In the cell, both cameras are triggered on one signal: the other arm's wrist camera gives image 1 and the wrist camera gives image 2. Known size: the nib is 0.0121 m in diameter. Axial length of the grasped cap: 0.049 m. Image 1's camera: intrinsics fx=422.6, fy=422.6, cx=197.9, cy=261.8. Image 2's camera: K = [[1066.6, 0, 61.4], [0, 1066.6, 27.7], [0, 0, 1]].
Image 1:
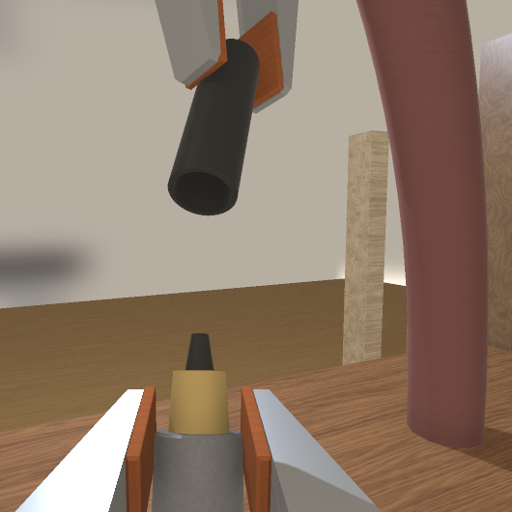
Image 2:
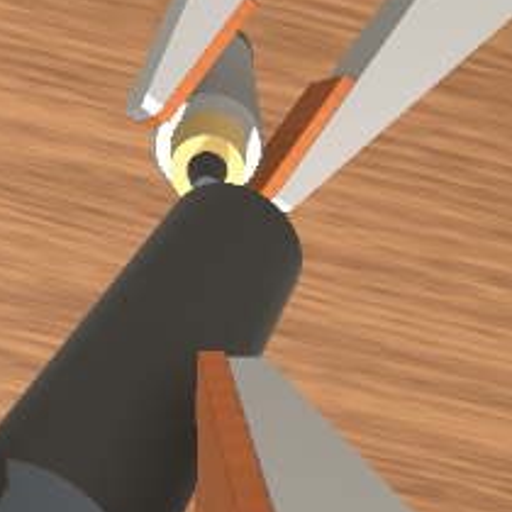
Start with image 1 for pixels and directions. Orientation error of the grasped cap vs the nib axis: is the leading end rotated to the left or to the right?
Left
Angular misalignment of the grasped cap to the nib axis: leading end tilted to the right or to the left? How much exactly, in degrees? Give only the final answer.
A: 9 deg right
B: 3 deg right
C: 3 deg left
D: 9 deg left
D
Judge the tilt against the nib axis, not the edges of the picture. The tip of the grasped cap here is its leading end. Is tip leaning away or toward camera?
toward
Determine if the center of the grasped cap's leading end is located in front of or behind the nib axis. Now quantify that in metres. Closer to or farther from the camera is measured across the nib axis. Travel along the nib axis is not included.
0.0051 m in front
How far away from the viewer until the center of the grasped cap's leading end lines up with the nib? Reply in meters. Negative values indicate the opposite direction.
0.0051
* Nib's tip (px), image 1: (200, 334)
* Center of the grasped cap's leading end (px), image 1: (202, 193)
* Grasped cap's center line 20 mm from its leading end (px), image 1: (216, 133)
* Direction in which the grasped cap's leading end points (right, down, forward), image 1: [-0.18, 0.83, -0.53]
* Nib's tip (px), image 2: (206, 188)
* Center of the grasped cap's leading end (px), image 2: (232, 247)
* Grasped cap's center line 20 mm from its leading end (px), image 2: (171, 343)
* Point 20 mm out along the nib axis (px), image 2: (204, 244)
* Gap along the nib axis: 0.0303 m
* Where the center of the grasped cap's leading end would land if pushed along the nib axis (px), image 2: (229, 161)
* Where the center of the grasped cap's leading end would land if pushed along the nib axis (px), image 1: (200, 330)
